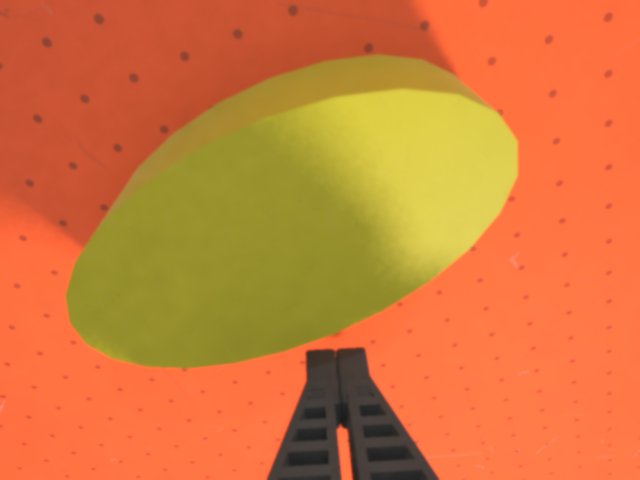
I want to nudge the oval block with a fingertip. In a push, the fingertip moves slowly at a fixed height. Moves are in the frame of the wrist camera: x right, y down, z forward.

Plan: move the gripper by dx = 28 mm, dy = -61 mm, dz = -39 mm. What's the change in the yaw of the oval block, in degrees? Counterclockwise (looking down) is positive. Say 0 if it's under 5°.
24

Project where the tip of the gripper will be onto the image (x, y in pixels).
[463, 145]

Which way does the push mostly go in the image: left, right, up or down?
up

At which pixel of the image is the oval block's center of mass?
[277, 222]
